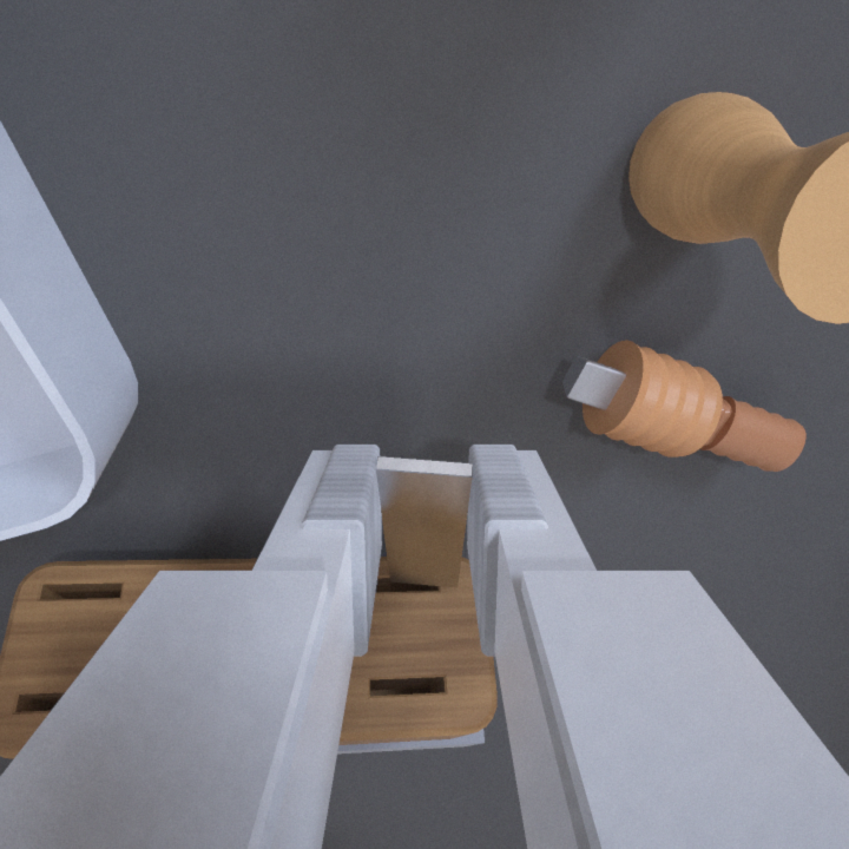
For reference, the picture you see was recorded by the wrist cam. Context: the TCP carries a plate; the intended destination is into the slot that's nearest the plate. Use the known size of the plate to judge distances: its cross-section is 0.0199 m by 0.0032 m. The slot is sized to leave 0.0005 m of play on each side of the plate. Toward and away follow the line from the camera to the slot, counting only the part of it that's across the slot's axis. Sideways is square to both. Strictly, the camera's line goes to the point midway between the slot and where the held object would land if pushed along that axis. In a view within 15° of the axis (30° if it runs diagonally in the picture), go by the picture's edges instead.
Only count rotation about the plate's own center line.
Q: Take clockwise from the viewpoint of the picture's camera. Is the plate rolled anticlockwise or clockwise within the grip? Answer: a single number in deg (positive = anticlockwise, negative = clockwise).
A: -5
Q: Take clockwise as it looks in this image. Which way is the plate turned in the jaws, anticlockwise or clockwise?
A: Clockwise
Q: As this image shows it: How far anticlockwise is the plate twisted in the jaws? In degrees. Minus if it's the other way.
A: -5
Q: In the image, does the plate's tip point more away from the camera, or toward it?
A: Away
